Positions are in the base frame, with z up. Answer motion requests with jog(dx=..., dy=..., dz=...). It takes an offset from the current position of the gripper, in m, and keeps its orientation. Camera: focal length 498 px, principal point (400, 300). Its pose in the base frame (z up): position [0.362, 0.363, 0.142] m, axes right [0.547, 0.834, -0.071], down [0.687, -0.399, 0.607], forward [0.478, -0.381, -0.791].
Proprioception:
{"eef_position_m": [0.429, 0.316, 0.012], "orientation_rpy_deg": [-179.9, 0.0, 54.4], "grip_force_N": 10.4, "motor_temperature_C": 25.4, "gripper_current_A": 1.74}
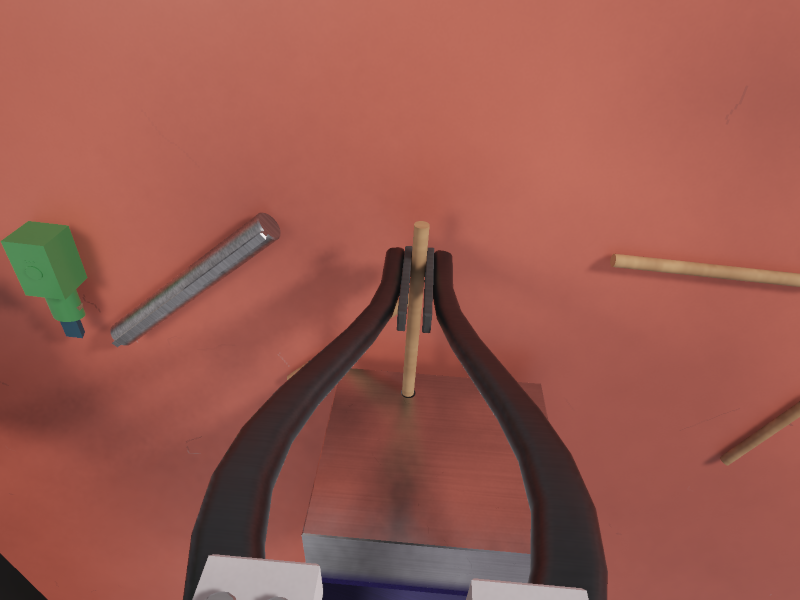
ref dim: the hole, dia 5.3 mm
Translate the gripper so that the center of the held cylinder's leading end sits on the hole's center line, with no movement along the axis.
jog(dx=0.000, dy=0.000, dz=0.000)
